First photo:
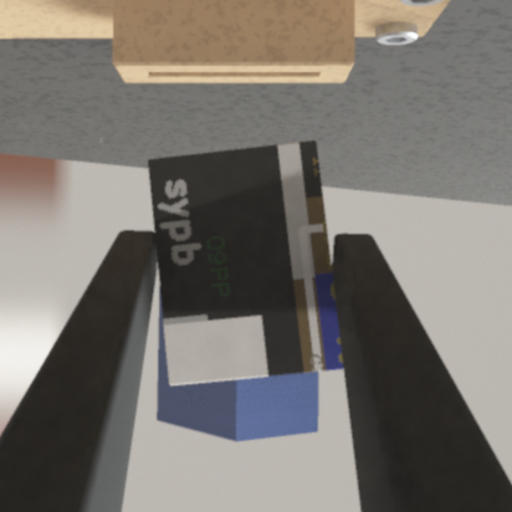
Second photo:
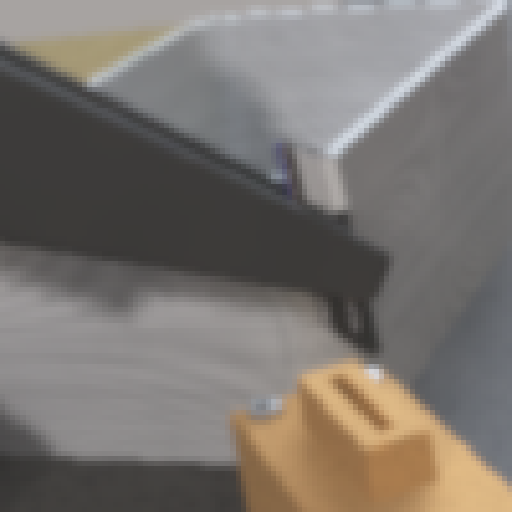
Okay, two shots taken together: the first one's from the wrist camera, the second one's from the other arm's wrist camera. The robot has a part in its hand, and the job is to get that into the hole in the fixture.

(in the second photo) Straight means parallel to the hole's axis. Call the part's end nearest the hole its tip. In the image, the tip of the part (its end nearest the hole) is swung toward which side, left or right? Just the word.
right
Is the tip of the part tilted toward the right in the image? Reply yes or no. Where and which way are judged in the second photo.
yes
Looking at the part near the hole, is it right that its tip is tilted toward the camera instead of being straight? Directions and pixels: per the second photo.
Yes
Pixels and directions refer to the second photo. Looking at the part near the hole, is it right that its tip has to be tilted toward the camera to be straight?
No
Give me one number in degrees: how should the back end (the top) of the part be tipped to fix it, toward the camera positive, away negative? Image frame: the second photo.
+5.9°
